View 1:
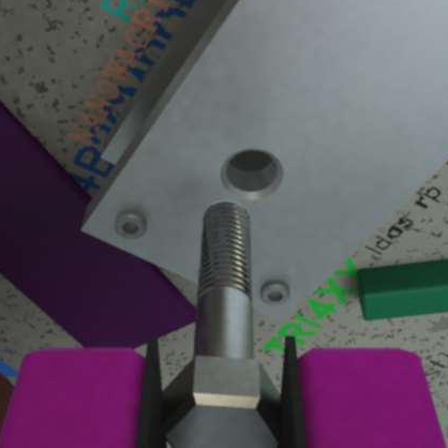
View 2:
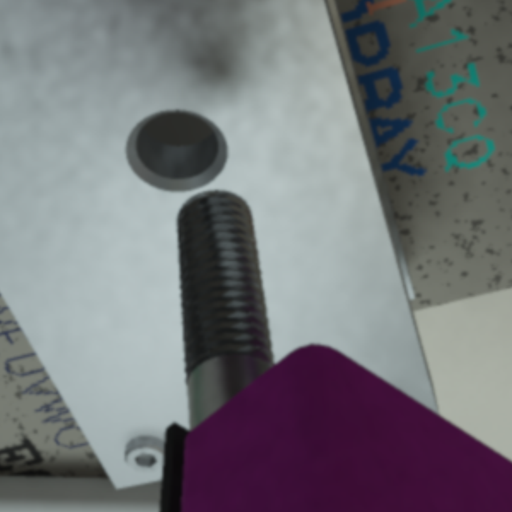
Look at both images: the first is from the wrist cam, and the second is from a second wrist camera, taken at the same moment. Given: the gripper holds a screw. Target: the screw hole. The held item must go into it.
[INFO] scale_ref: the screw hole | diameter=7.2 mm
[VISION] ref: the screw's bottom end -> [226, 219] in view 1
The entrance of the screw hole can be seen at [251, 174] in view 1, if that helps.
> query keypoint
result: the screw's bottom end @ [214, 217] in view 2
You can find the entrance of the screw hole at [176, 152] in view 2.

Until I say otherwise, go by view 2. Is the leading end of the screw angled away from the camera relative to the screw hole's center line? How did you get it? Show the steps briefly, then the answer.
If it were straight, the screw would be seen about 40° from end-on
It's seen about 42° from end-on
Its back end leans 42 - 40 = 2° away from the camera, so its leading end points toward the camera
=> no
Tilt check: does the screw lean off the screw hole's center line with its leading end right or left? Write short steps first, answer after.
Leading end at [214, 217]
10 mm back along its center line: [224, 314]
If it were straight, that would be at [213, 310]
The difference has a component of 11.1 px right
At about 14.51 px/mm, that's 11.1 / 14.51 = 0.8 mm
Its back end leans asin(0.8 / 10) = 5° that way, so its leading end points left
=> left
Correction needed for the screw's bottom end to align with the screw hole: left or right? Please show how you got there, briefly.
Leading end at [214, 217], screw hole at [176, 152]
Gap along the axis ≈ 11.1 mm
Pushed straight in, it lands at [214, 132]
Its miss has a component of 37.3 px right
Scale that way ≈ 11.72 px/mm
Offset = 37.3 / 11.72 = 3.2 mm
=> left
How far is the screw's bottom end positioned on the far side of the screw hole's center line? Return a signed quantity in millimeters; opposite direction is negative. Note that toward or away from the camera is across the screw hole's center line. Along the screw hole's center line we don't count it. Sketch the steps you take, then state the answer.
View 2: leading end at [214, 217], screw hole at [176, 152]
View 1: leading end at [226, 219], screw hole at [251, 174]
Let g be the gap along the axis, d the offset away from view 2's camera, and s the offset to the right in view 2
s ≈ 3.2 mm
In view 2 it looks 4.8 mm out along the axis: 0.59 g + 0.8 d - 0.02 s = 4.8
In view 1 it looks 5.3 mm out along the axis: 0.59 g - 0.45 d - 0.68 s = 5.3
Solving: g = 11.1 mm, d = -2.1 mm
=> -2.1
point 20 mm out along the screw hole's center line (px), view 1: [258, 277]
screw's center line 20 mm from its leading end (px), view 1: [224, 336]
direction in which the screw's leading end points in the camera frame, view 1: [0.02, -0.49, 0.87]
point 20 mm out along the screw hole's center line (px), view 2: [167, 319]
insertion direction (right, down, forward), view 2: [-0.02, -0.59, 0.81]
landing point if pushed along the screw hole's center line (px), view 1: [225, 167]
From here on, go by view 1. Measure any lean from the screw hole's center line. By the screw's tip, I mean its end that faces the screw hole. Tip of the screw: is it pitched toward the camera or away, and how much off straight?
Away, 5°
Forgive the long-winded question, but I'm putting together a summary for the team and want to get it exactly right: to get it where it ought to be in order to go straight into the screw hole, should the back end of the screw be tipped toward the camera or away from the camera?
Away
